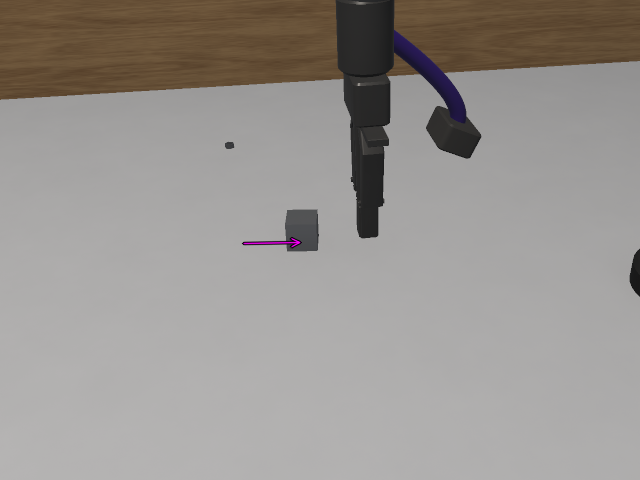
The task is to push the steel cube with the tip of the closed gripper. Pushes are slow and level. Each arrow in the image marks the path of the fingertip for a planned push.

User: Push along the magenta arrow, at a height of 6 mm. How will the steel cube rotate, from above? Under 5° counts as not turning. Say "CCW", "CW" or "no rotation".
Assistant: CCW
